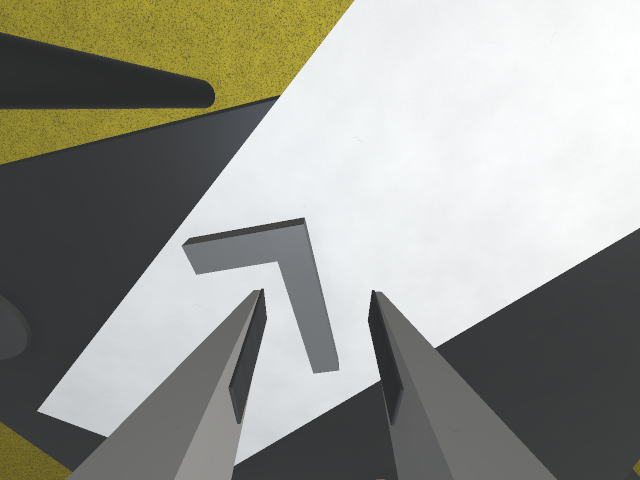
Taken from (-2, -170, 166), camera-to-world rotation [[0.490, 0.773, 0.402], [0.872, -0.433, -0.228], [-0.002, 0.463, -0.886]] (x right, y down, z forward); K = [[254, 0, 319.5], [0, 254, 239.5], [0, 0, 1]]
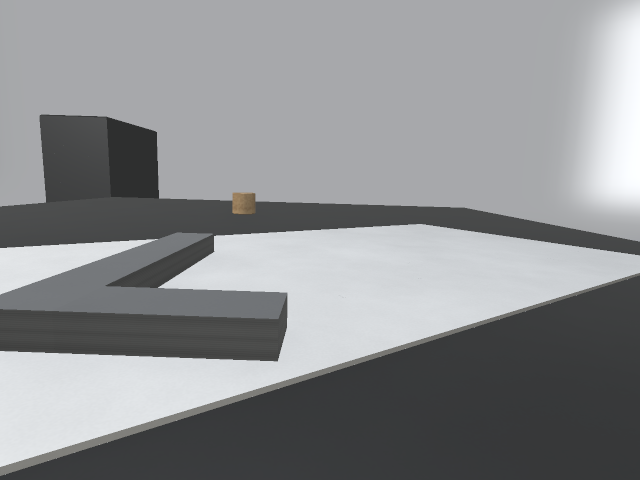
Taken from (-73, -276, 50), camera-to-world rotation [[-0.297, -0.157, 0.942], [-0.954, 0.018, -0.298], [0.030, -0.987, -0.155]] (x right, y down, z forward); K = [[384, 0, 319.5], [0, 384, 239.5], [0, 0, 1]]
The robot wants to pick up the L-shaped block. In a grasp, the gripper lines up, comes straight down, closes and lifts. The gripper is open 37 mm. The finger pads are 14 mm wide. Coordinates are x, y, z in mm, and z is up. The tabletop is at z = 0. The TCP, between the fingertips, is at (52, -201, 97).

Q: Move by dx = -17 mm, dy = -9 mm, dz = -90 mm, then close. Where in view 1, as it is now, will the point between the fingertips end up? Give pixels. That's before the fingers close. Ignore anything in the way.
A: (294, 196)

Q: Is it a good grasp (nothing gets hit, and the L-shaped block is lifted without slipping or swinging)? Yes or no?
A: No
